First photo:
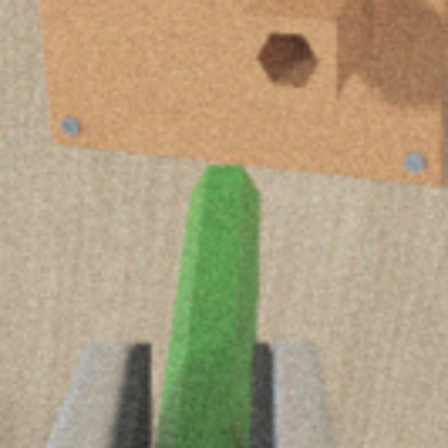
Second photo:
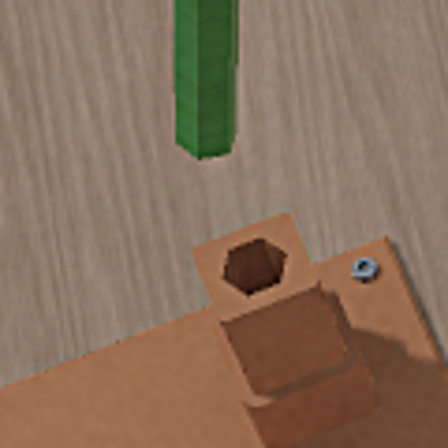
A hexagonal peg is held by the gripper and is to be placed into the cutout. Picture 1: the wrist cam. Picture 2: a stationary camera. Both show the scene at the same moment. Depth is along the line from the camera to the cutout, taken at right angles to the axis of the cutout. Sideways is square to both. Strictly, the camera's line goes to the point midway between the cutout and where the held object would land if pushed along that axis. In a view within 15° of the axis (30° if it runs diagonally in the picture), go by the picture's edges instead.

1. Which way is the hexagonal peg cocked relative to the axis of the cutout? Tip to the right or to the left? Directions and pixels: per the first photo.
Left
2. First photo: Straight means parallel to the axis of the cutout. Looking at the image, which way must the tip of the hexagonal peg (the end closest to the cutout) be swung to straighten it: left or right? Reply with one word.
right
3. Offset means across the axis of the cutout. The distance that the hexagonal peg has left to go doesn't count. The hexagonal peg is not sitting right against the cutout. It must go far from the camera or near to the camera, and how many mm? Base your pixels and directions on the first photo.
Near to the camera, by 2 mm.
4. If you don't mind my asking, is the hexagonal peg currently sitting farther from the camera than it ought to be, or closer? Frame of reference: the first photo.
farther
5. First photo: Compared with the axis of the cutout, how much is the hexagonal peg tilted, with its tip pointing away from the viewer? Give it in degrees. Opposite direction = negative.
9
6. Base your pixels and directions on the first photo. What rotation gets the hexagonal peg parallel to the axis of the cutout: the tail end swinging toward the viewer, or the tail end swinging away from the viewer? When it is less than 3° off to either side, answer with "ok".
Away
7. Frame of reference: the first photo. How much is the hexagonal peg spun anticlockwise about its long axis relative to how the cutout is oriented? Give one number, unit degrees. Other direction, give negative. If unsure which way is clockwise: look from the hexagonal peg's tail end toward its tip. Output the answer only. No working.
-1
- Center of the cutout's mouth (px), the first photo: (287, 60)
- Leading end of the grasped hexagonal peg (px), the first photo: (225, 191)
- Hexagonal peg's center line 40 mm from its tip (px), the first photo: (208, 402)
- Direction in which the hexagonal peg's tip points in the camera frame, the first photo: [-0.01, -0.29, 0.96]
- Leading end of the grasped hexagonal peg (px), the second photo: (206, 138)
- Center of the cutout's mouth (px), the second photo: (254, 266)
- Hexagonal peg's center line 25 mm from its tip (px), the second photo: (206, 17)
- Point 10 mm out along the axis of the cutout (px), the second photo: (238, 229)
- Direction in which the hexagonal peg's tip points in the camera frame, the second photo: [-0.17, 0.51, 0.84]
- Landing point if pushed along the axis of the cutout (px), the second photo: (266, 277)
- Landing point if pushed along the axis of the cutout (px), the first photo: (294, 75)
